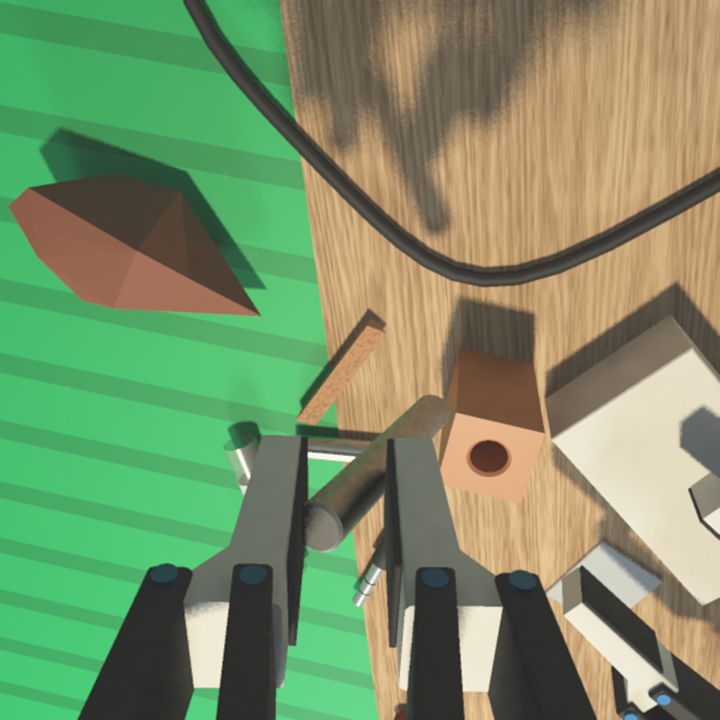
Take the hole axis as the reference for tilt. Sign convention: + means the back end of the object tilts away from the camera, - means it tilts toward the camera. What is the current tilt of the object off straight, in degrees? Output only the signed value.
-10
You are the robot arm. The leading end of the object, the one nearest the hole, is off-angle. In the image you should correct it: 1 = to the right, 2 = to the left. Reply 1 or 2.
2
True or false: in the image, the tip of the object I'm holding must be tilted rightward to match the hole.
False
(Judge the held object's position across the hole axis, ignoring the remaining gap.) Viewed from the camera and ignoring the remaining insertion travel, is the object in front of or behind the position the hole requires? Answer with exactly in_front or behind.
in_front
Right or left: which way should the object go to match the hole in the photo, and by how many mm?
Right, 19.0 mm
